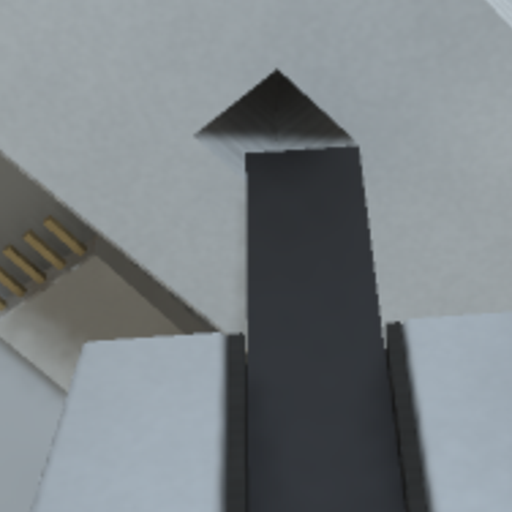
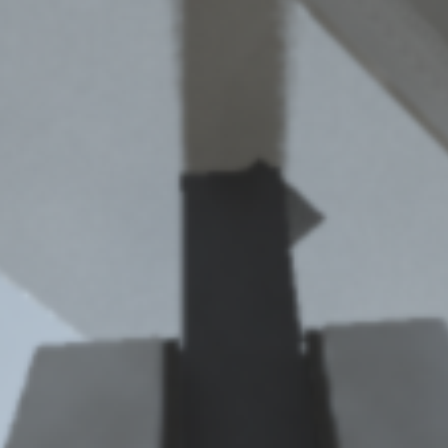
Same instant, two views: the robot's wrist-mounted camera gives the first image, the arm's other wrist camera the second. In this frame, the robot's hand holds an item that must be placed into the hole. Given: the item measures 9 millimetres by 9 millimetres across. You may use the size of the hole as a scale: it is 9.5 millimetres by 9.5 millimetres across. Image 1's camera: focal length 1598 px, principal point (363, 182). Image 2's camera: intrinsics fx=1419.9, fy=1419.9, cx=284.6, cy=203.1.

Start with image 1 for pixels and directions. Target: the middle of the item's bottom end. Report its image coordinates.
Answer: (305, 196)
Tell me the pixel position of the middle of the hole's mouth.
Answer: (275, 139)
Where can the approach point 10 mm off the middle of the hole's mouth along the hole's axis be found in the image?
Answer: (271, 210)
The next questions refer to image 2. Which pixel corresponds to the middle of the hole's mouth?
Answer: (256, 219)
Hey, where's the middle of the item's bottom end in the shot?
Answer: (233, 212)
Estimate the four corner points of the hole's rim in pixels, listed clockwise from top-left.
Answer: (186, 220), (260, 156), (327, 218), (254, 279)
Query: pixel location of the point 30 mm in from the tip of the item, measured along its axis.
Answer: (248, 433)
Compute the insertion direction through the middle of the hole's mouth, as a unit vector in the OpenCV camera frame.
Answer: [-0.11, -0.49, 0.86]
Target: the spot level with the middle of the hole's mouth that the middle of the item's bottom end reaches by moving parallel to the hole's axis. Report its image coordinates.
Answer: (230, 192)
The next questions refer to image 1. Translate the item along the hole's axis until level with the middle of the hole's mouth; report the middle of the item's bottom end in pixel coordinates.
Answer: (306, 170)
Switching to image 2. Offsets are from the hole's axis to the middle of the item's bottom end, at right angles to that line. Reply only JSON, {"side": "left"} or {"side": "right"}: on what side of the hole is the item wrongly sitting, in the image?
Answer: {"side": "left"}
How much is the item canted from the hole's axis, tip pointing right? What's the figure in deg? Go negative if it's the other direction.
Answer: +3.0
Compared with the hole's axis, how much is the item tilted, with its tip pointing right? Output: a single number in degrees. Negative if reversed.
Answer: +3.0
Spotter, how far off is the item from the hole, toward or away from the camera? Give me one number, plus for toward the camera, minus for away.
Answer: +3 mm
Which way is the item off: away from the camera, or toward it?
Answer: toward
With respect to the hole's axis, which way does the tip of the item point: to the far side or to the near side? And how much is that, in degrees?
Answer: Near side, 2.1°
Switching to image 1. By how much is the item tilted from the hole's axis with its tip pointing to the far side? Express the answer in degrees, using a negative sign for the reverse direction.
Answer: +2.6
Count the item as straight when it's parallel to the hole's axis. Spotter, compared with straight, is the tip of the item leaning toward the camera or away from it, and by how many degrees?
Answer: Away from the camera, 2.6°
